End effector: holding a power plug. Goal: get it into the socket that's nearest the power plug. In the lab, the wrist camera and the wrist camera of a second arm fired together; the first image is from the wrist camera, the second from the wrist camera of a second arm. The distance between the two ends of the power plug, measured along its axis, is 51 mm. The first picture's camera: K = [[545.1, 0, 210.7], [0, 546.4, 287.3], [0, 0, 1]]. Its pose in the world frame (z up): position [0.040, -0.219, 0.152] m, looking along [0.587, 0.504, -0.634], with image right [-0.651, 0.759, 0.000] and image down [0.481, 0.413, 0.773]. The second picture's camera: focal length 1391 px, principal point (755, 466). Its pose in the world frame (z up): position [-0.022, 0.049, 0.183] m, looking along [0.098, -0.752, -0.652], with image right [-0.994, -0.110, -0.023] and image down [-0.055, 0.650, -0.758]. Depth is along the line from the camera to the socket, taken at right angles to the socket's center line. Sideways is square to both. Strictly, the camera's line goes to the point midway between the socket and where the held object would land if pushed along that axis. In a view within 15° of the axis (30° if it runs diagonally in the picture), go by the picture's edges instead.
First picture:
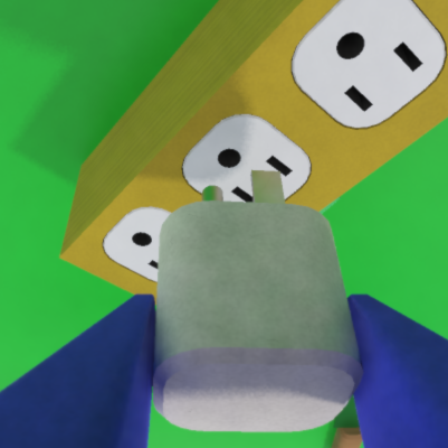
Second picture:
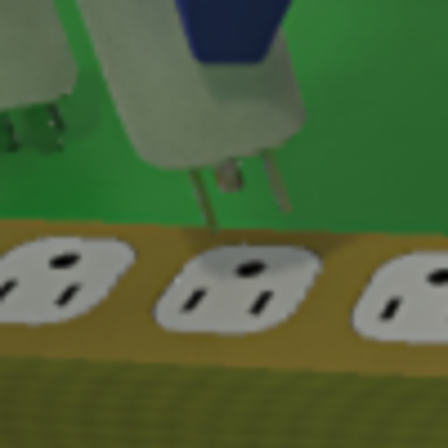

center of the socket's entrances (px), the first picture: (246, 170)
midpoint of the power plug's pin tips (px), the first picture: (238, 193)
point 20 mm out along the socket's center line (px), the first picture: (250, 227)
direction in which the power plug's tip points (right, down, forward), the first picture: [-0.03, -0.79, 0.62]
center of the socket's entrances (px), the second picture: (238, 286)
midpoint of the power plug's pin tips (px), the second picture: (240, 202)
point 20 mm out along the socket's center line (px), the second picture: (208, 190)
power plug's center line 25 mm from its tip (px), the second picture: (199, 74)
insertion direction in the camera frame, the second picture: [0.02, 0.76, 0.65]
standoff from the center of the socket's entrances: 14.4 mm
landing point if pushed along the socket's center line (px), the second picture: (261, 270)
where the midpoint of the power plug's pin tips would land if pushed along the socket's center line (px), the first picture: (236, 153)
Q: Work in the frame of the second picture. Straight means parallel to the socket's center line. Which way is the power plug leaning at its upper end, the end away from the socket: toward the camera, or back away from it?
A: Toward the camera
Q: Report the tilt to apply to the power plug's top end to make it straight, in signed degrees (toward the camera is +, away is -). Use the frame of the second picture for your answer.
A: -2°
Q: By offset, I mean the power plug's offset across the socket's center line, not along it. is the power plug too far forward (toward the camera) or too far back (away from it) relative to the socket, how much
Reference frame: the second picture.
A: too far back, 3.7 mm
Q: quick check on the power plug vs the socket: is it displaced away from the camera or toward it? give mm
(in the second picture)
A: away from the camera, 3.7 mm
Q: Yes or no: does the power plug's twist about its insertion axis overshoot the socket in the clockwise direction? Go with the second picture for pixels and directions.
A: No
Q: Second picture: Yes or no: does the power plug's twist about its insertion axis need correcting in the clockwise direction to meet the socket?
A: Yes
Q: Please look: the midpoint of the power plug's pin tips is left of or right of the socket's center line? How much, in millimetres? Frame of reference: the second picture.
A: right, 4.7 mm
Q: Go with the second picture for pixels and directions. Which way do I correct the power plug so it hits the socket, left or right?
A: left
